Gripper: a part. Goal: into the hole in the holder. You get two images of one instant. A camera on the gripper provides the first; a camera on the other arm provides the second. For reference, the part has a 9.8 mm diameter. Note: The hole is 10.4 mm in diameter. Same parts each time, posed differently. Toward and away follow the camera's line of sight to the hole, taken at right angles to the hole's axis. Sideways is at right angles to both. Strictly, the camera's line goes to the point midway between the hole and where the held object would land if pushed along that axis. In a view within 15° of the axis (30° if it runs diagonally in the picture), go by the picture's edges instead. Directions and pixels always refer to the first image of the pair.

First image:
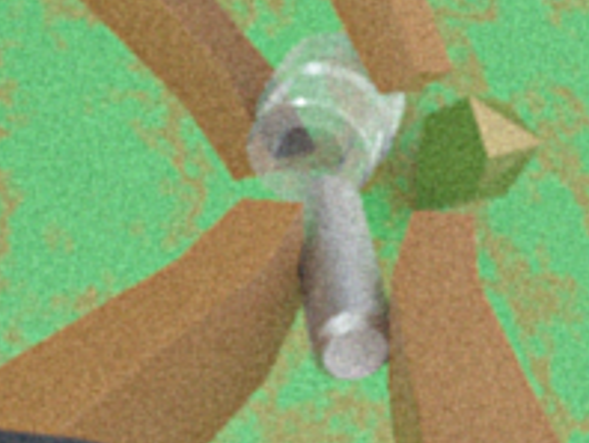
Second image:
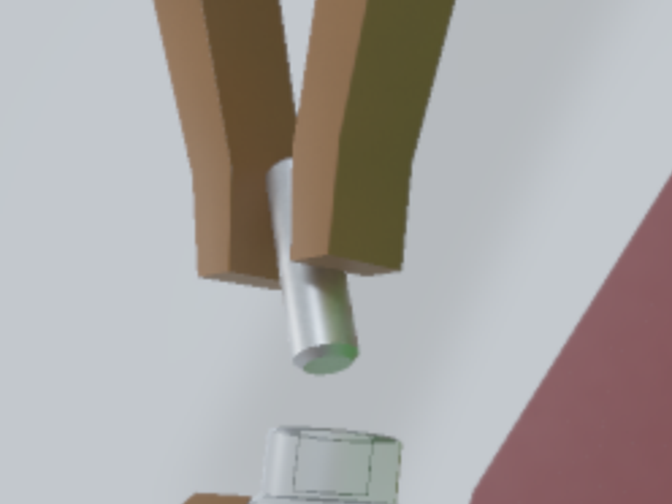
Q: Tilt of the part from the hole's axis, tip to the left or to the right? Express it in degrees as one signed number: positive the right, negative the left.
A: -17

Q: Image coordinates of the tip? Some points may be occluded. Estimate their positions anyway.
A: (323, 201)

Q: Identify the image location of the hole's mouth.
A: (309, 156)

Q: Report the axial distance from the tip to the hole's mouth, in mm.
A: 10.6 mm

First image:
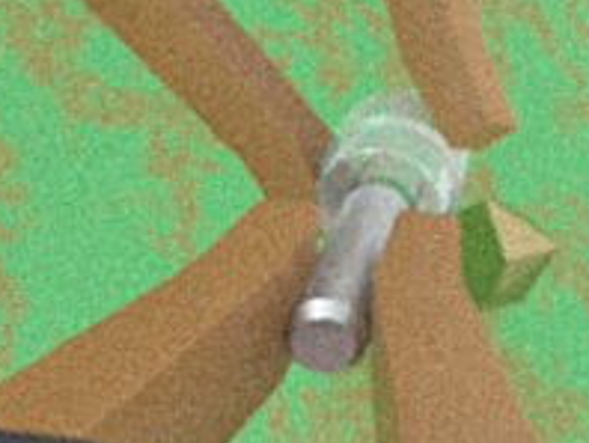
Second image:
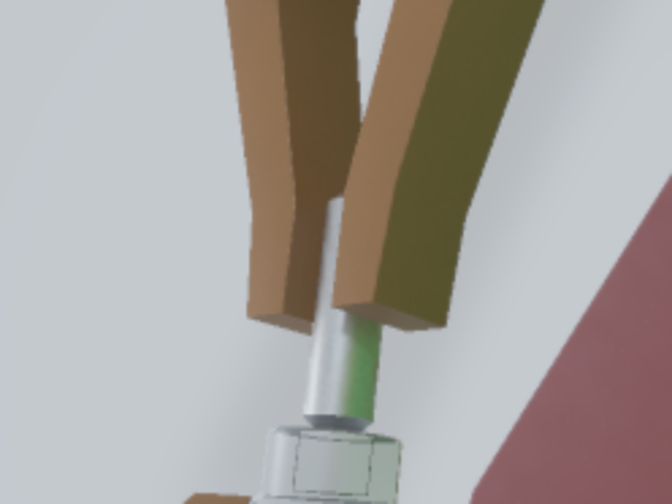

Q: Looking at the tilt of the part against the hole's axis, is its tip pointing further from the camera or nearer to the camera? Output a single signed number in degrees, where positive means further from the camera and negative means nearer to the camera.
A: 0

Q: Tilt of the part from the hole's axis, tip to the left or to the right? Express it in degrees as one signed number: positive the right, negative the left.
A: 0

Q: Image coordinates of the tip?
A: (378, 211)

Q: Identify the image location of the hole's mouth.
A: (379, 208)

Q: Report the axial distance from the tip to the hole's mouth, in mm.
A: 0.9 mm

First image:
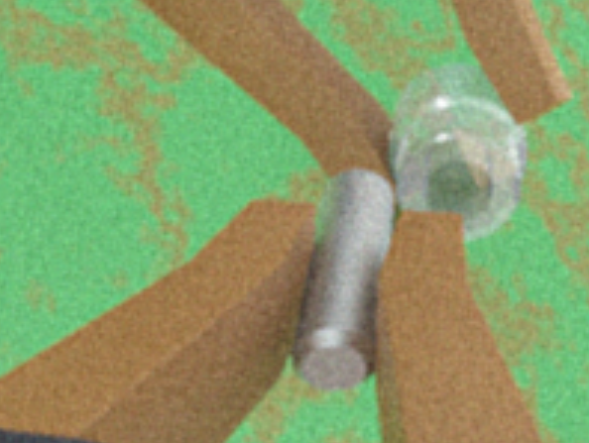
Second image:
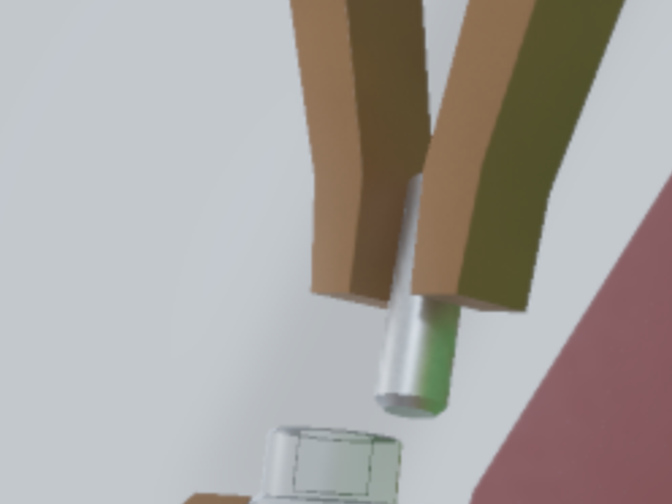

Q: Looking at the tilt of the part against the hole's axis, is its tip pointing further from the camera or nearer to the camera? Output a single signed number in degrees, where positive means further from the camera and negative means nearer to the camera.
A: -5

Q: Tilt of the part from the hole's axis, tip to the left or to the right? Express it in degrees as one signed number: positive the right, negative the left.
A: -1

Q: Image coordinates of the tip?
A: (358, 192)

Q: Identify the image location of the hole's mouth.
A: (458, 190)

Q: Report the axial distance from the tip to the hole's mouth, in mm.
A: 2.8 mm
